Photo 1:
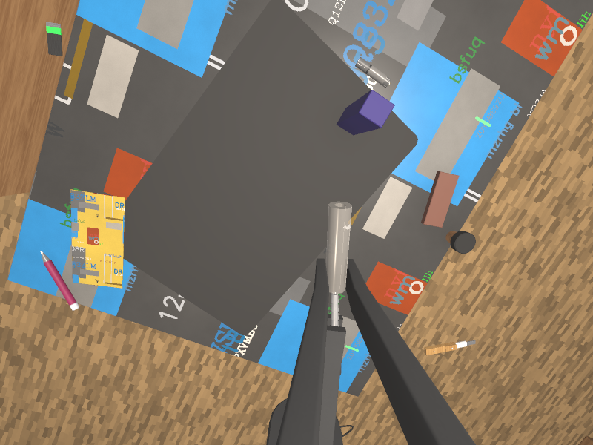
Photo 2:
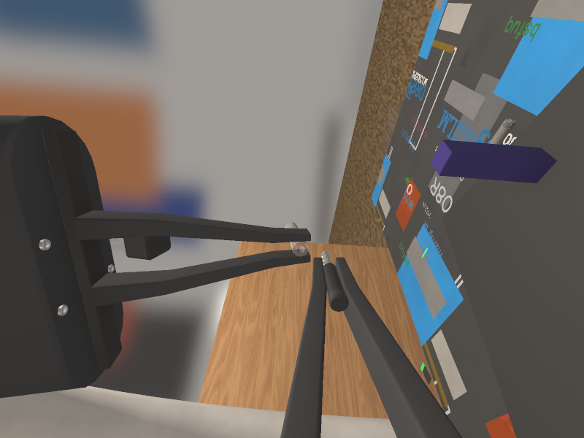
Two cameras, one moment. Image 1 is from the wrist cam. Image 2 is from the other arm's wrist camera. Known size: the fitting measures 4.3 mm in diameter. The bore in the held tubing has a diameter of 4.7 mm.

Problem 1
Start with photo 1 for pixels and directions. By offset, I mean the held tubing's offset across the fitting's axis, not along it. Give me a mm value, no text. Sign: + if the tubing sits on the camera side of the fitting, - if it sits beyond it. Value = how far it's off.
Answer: 13

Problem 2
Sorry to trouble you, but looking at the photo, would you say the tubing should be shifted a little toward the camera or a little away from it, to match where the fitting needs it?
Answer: away

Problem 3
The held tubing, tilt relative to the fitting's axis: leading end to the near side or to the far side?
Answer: Far side

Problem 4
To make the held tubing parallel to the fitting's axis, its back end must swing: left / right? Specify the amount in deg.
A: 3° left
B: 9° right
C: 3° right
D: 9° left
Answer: A

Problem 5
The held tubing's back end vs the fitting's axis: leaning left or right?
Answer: Right
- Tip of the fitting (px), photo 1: (334, 293)
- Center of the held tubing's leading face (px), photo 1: (335, 287)
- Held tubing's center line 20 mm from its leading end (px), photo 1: (337, 250)
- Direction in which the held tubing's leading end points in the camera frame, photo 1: [0.00, 0.93, 0.37]
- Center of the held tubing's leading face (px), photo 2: (300, 249)
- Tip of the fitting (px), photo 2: (324, 253)
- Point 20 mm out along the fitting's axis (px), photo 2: (321, 241)
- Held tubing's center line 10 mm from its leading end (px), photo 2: (298, 243)
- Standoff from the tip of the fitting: 10 mm
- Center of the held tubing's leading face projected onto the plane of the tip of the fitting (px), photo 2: (301, 255)
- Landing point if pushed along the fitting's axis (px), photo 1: (335, 307)
